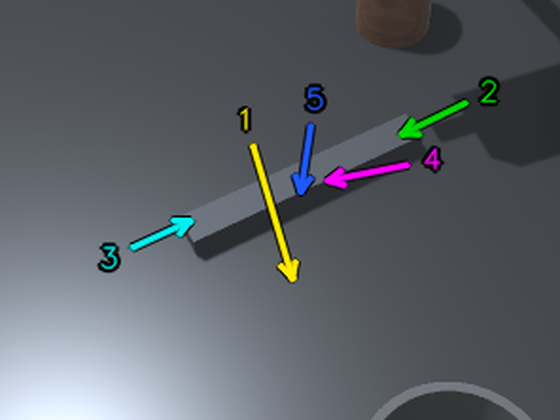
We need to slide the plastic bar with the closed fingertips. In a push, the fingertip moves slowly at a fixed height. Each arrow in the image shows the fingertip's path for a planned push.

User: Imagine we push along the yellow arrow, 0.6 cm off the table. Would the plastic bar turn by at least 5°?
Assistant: Yes
